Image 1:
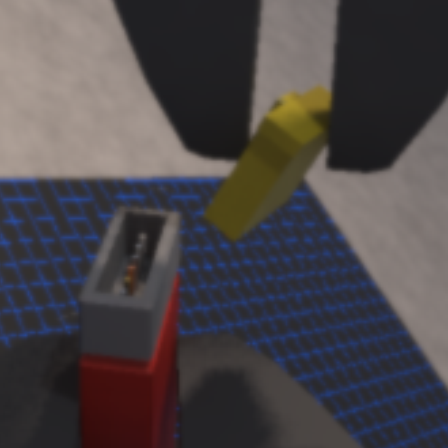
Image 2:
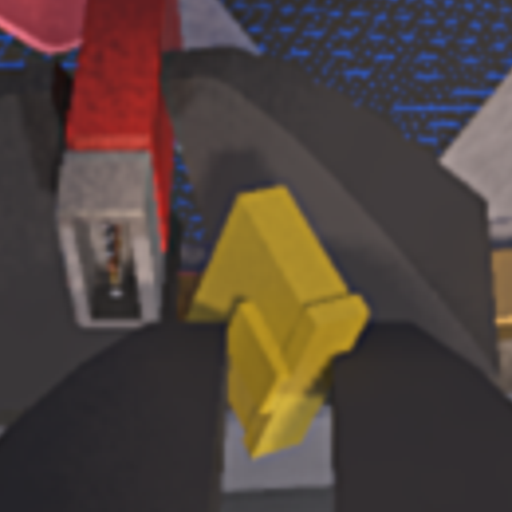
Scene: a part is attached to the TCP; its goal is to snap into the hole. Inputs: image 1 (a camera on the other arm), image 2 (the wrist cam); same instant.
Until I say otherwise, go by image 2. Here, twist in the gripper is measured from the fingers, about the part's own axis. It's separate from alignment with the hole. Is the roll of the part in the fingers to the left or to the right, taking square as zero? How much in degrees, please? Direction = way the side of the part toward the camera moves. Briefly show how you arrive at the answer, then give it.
Across its leading end, its midline runs from [210, 256] to [255, 246]
Square in the fingers, that would run from [209, 262] to [256, 241]
So it's rolled about 20° to the right
Answer: Right, 20°
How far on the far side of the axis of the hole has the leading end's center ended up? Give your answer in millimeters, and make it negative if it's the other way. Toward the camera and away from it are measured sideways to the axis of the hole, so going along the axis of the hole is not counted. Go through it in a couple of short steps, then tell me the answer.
Image 2: leading end at [233, 251], hole at [109, 273]
Image 1: leading end at [246, 209], hole at [133, 251]
Let g be the gap along the axis, d the offset away from image 2's camera, and s the offset to the right in image 2
s ≈ 11.9 mm
In image 2 it looks -3.0 mm out along the axis: 0.86 g + 0.51 d - 0.02 s = -3.0
In image 1 it looks 5.3 mm out along the axis: 0.85 g - 0.51 d - 0.15 s = 5.3
Solving: g = 2.5 mm, d = -9.7 mm
Answer: -9.7
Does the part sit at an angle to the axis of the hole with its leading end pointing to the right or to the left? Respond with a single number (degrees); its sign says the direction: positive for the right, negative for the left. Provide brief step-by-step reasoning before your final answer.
Leading end at [233, 251]
10 mm back along its center line: [279, 335]
If it were straight, that would be at [228, 347]
The difference has a component of 50.4 px to the right
At about 10.9 px/mm, that's 50.4 / 10.9 = 4.6 mm
Its rear end leans asin(4.6 / 10) = 27° that way, so its leading end points to the left
Answer: -27
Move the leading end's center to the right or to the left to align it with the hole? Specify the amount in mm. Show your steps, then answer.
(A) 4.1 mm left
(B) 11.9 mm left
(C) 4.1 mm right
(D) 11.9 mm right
Leading end at [233, 251], hole at [109, 273]
Gap along the axis ≈ 2.6 mm
Pushed straight in, it lands at [234, 228]
Its miss has a component of 121.0 px to the right
Scale that way ≈ 10.14 px/mm
Offset = 121.0 / 10.14 = 11.9 mm
Answer: B
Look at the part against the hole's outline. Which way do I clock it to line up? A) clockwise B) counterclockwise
B
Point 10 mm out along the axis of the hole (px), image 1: [133, 178]
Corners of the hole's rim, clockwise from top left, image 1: [125, 211], [167, 215], [141, 297], [94, 291]
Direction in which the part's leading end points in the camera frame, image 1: [-0.47, 0.80, 0.38]
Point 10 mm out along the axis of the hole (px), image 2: [98, 365]
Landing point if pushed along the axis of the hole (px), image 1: [245, 226]
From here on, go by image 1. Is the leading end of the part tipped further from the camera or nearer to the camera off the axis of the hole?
Further
